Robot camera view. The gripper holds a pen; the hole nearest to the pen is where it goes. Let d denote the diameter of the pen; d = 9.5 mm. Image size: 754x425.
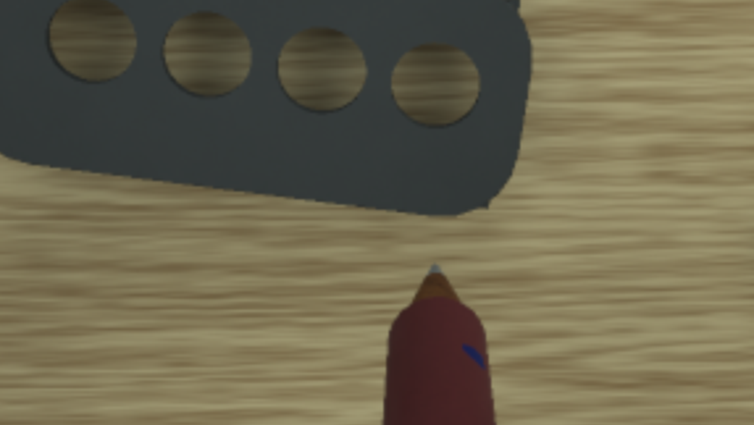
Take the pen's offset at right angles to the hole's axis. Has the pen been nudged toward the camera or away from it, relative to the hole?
Away from it

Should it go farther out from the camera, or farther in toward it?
Farther in toward the camera, 2 mm.

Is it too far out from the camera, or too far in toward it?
Too far out from the camera, 2 mm.

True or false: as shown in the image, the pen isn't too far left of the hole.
True

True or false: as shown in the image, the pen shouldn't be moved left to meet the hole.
False

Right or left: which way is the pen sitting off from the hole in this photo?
right
